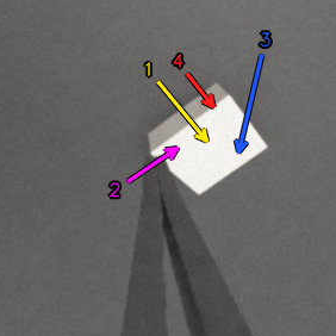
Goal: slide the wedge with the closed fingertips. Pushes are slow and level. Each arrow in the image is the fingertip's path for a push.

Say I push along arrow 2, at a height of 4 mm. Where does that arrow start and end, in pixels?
From [128, 180] to [176, 148]

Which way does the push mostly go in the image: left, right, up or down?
right

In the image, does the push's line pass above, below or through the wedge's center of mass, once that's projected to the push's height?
Through it

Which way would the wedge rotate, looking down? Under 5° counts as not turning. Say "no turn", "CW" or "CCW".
no turn
